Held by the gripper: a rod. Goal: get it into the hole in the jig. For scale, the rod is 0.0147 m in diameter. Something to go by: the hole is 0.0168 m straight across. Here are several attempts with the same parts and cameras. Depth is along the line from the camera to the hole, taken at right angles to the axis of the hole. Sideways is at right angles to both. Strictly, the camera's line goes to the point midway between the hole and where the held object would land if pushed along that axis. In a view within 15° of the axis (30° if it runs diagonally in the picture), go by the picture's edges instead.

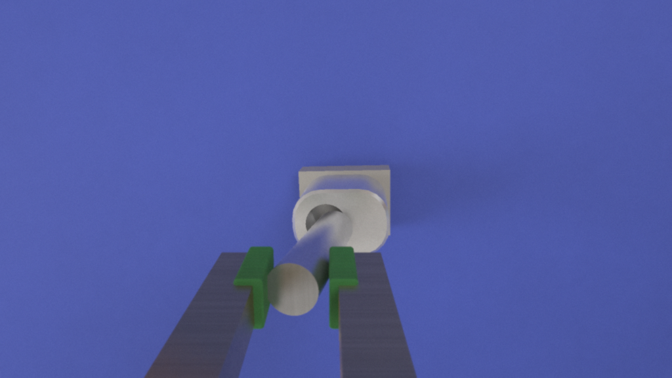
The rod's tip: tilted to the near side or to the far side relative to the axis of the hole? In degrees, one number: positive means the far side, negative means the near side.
1
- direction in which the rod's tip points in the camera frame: [0.19, -0.18, 0.97]

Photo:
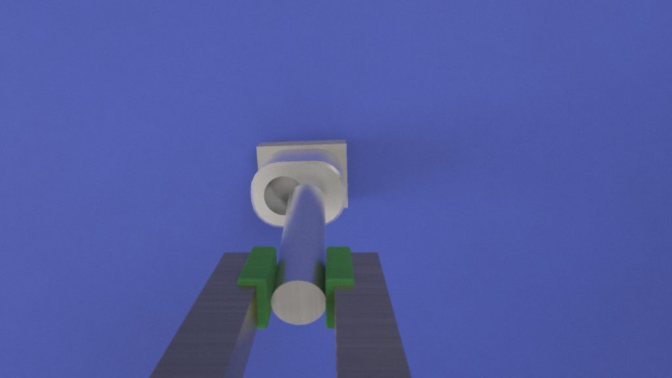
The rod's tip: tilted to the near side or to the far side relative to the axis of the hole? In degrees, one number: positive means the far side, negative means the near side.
-9
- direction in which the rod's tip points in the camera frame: [-0.01, -0.42, 0.91]

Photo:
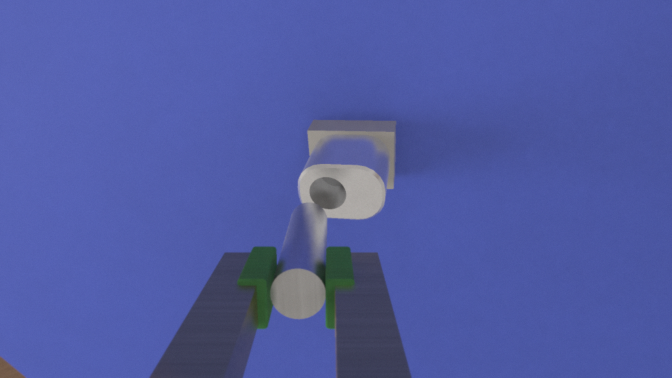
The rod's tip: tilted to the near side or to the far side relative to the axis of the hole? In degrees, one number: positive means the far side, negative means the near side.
19
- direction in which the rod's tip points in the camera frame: [0.00, -0.25, 0.97]

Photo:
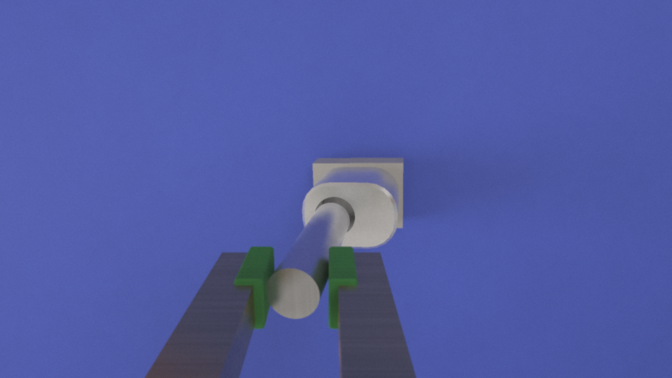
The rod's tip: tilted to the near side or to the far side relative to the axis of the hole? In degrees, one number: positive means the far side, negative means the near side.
0
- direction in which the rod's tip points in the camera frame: [0.17, -0.25, 0.95]

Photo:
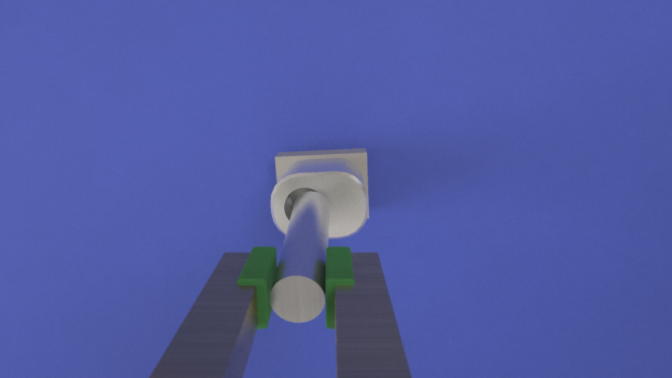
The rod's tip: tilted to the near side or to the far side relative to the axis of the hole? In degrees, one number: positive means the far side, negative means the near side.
-6
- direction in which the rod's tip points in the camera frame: [0.02, -0.35, 0.94]

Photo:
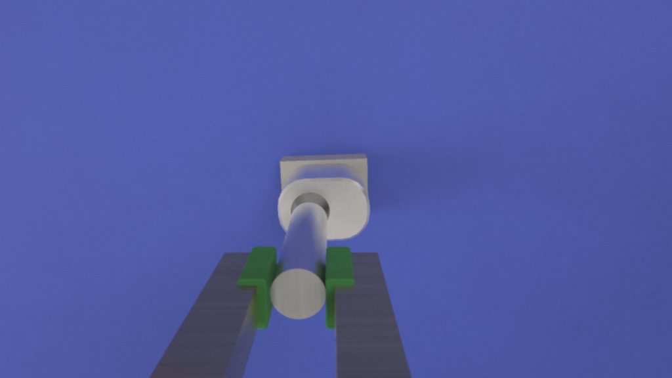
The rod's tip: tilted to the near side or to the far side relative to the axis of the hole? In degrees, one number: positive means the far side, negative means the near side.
0
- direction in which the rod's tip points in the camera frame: [0.00, -0.25, 0.97]

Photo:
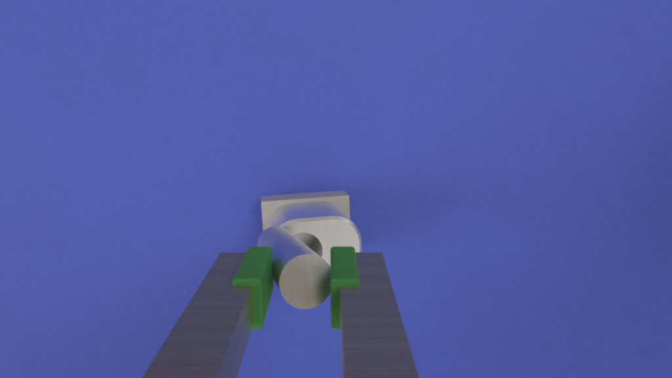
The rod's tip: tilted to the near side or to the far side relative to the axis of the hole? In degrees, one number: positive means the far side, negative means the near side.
6
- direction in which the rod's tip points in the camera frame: [-0.25, -0.04, 0.97]

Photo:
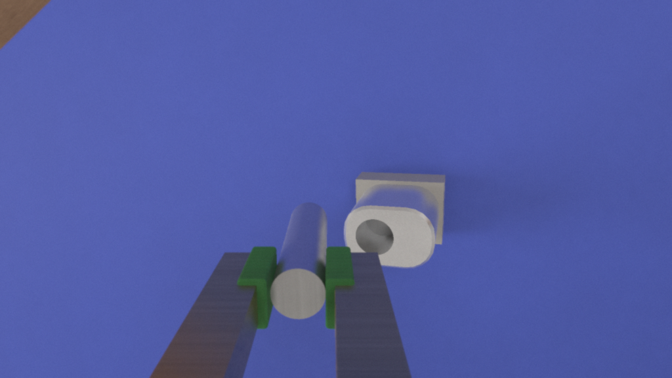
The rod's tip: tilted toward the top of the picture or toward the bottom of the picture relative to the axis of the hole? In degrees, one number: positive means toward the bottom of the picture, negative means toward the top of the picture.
4
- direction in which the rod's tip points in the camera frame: [0.00, -0.25, 0.97]
